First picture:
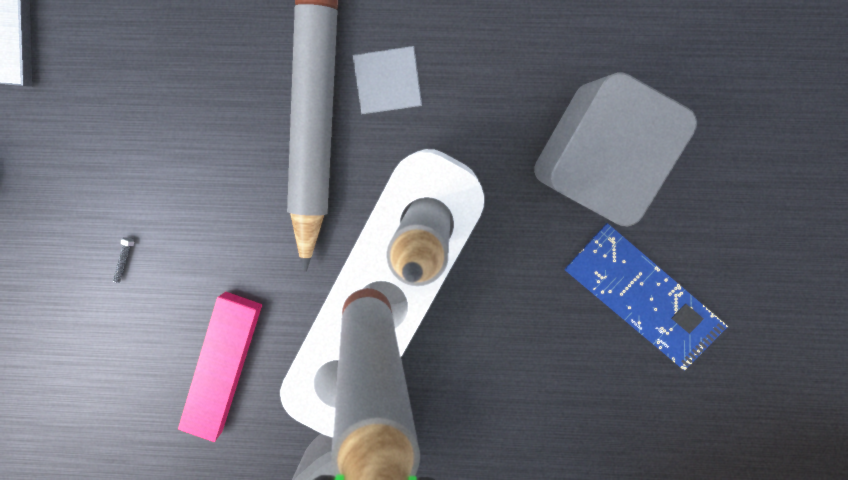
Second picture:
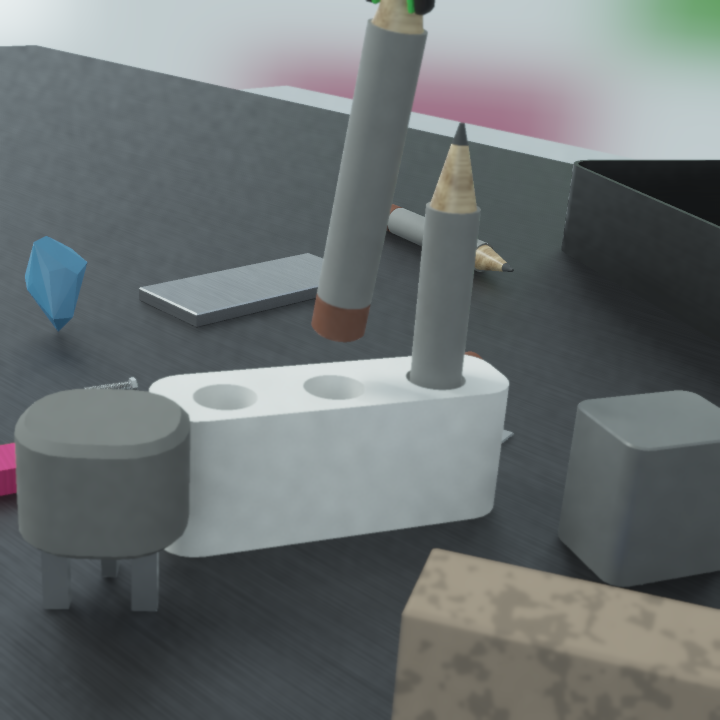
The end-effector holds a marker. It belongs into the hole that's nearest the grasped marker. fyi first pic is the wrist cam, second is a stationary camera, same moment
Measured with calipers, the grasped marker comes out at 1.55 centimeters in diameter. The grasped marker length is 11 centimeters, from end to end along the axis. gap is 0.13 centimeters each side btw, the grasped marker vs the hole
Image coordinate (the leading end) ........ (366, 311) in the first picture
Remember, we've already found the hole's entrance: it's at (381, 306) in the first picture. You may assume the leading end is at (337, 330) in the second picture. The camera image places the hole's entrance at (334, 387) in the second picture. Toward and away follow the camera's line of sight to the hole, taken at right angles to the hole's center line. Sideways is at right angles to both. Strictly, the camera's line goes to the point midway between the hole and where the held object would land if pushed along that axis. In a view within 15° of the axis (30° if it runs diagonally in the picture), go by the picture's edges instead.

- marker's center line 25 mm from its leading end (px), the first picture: (368, 338)
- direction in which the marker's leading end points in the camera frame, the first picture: [-0.11, -0.18, 0.98]
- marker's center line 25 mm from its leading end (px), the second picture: (353, 251)
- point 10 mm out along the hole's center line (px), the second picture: (336, 354)
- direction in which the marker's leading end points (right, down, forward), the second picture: [-0.18, 0.87, 0.47]
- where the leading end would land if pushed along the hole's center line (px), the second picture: (334, 381)
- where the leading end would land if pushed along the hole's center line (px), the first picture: (373, 297)

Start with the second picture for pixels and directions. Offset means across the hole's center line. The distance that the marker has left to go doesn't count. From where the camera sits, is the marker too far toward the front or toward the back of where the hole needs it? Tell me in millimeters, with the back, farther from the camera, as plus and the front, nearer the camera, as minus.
+4.2 mm

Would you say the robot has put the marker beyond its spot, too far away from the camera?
Yes

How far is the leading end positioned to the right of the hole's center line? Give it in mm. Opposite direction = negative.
-0.2

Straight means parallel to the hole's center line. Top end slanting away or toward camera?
toward

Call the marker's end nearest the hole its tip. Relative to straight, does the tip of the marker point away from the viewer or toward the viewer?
away

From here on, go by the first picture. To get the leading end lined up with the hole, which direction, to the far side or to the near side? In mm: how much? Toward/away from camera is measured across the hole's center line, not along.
1.6 mm to the far side

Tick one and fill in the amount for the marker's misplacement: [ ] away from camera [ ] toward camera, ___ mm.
Toward camera, 1.6 mm
